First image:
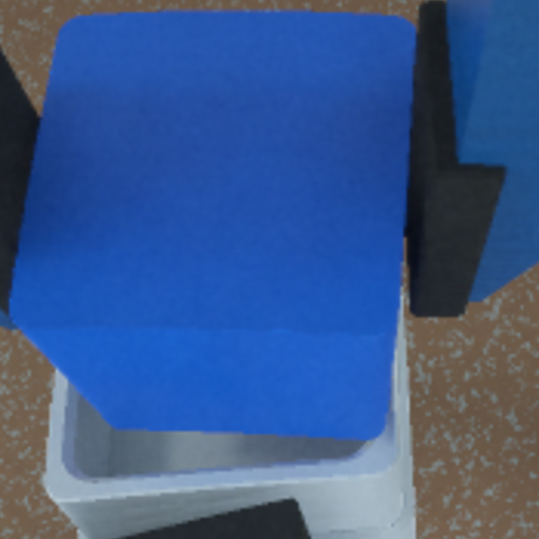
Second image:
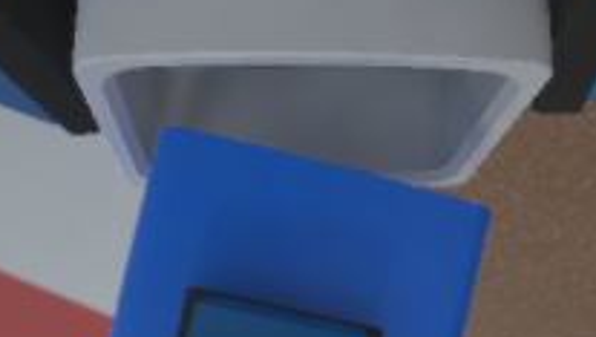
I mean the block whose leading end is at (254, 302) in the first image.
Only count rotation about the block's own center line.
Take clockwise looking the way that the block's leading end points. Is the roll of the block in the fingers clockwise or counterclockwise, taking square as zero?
Clockwise
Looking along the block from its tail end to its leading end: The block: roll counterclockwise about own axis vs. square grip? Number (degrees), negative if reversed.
-6
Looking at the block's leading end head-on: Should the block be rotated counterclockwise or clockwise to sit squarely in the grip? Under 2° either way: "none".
Clockwise
